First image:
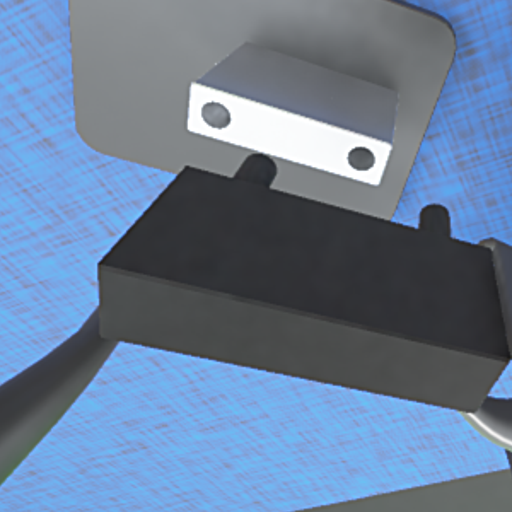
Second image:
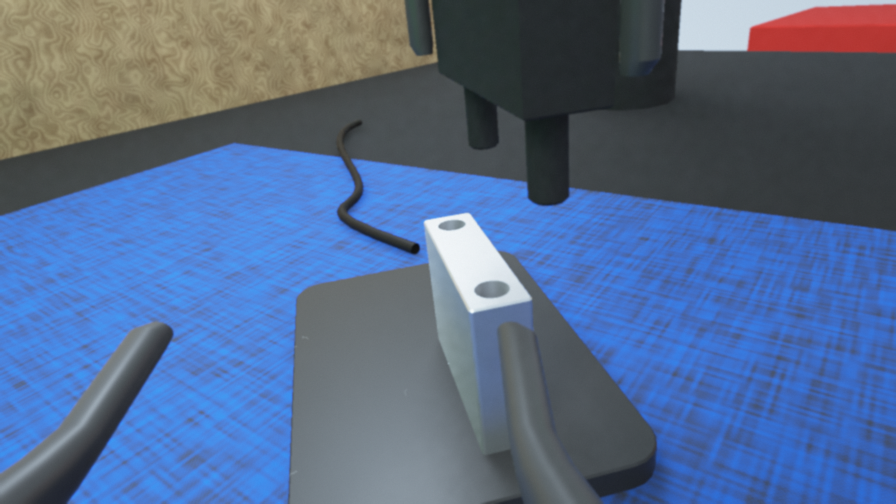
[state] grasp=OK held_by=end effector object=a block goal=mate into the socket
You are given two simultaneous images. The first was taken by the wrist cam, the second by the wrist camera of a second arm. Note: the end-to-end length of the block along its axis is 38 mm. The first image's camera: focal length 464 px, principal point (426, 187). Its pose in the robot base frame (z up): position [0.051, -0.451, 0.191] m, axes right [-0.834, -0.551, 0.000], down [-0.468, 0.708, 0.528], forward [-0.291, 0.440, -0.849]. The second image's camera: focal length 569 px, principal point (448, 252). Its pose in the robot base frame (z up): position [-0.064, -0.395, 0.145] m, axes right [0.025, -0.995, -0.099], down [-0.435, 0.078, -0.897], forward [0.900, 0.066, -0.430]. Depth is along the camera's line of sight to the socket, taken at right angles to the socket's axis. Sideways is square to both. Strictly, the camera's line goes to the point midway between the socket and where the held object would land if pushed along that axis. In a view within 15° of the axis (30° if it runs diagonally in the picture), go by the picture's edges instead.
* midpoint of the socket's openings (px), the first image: (290, 137)
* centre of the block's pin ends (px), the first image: (350, 191)
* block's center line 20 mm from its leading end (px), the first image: (333, 257)
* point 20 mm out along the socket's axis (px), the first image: (266, 180)
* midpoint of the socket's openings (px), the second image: (469, 253)
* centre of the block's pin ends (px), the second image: (511, 169)
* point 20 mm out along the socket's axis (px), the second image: (461, 167)
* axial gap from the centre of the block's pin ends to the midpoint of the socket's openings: 24 mm
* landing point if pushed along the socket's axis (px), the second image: (517, 282)
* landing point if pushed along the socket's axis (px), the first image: (364, 139)
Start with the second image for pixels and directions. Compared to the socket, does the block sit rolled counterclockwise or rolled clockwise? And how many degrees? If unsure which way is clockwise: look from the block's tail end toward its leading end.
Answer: 1° counterclockwise
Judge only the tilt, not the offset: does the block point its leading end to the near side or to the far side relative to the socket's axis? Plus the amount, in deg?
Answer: 0°
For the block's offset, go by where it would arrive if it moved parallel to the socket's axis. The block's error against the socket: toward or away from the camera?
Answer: Toward
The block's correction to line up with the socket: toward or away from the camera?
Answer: Away
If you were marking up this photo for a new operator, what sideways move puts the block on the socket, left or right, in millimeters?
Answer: Left, 10 mm
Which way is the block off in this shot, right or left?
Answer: It's off to the right.
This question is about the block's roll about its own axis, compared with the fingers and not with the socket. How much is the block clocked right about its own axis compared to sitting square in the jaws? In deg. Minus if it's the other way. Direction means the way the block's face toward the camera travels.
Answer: -19
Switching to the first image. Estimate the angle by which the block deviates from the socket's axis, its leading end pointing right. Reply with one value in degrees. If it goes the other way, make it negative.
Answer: 0
